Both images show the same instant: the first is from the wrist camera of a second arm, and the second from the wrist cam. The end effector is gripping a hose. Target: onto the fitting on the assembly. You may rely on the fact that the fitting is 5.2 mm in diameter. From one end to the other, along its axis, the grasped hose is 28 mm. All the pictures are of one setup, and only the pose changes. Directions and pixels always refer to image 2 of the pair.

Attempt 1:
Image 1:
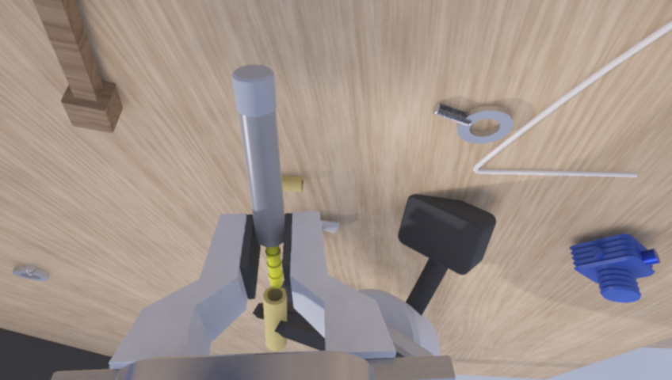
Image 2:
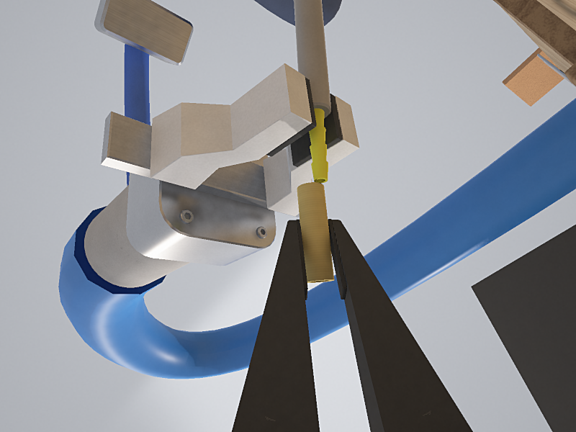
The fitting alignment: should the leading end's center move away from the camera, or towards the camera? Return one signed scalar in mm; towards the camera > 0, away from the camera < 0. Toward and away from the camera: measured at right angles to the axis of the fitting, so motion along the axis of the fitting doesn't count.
3.2

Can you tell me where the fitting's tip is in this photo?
(320, 180)

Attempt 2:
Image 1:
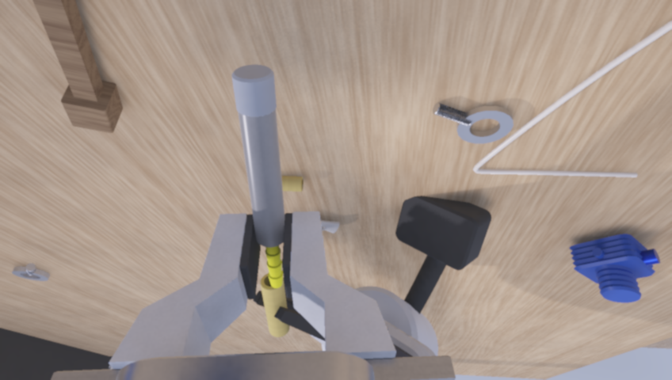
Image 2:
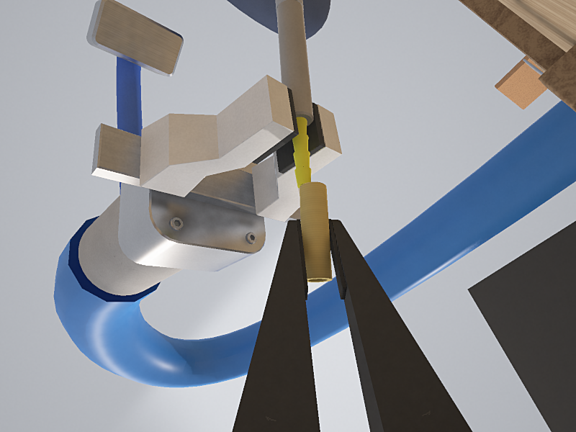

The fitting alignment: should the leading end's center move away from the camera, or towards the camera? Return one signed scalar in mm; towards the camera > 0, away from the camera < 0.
0.3

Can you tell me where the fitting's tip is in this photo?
(304, 186)

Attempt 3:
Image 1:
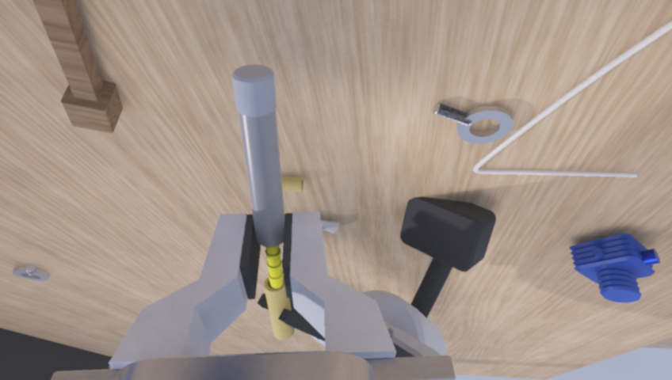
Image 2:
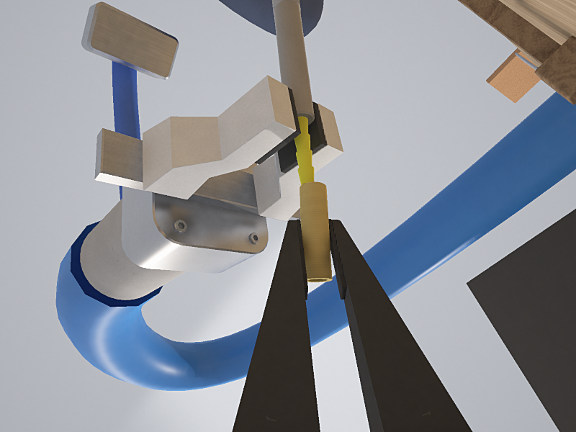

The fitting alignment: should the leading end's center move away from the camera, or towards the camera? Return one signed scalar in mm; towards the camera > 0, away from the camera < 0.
-0.3

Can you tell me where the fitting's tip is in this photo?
(307, 185)

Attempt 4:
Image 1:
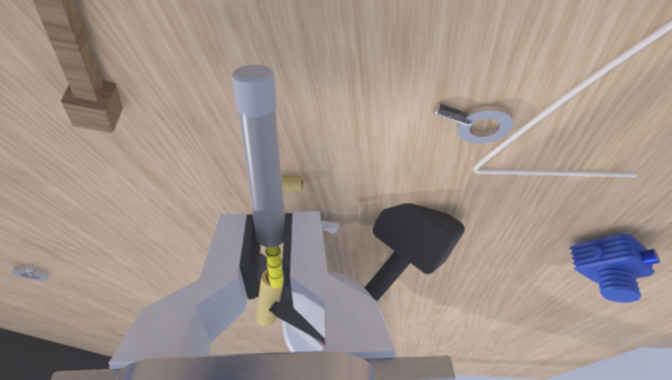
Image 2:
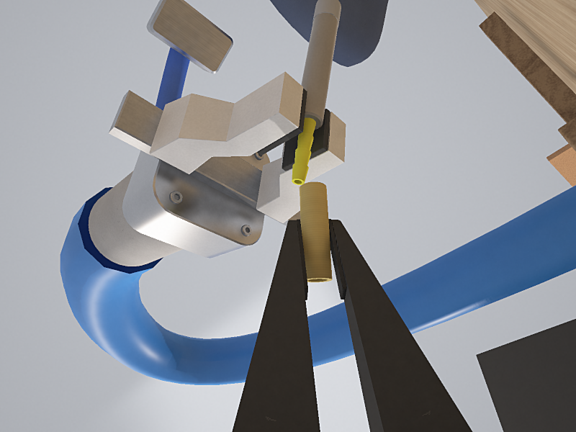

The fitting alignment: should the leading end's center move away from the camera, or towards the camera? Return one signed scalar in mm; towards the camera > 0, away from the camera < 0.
-2.4

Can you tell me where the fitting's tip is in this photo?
(298, 181)

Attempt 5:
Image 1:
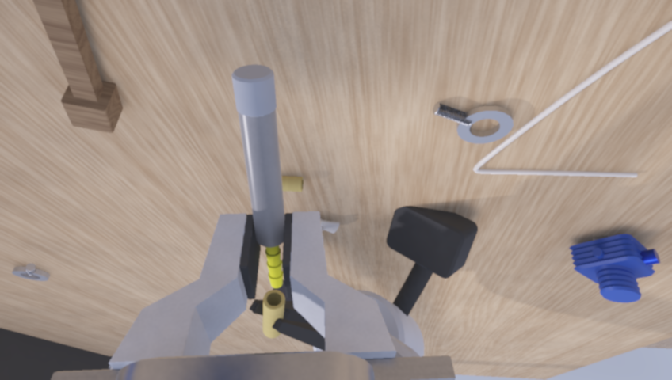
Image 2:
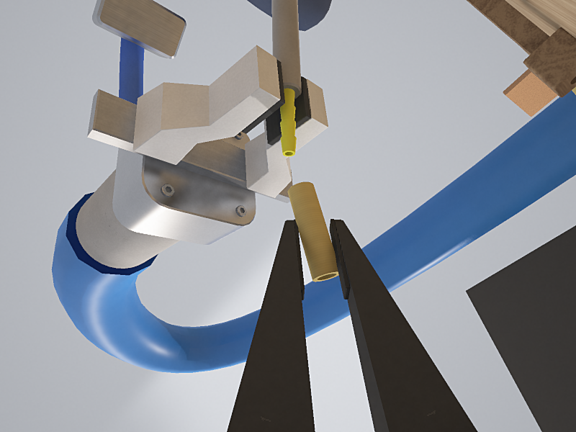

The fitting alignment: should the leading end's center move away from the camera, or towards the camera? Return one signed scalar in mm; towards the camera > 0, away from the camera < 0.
-0.4

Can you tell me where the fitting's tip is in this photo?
(288, 153)
